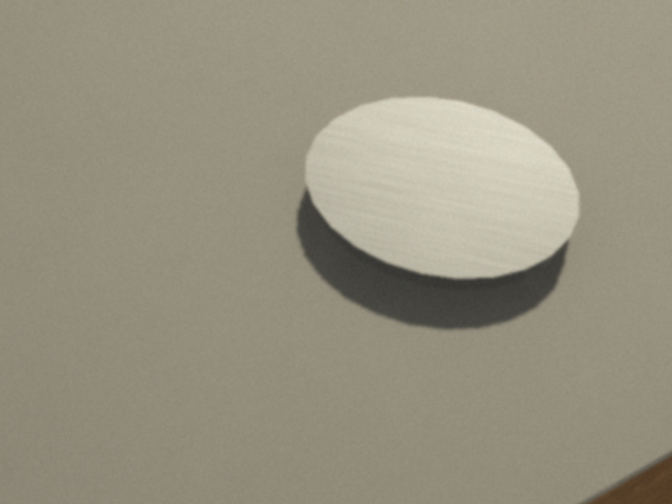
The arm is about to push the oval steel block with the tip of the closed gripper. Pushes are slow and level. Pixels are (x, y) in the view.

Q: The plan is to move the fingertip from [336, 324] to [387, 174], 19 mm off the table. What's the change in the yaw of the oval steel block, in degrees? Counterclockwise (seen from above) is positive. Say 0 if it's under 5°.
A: -30
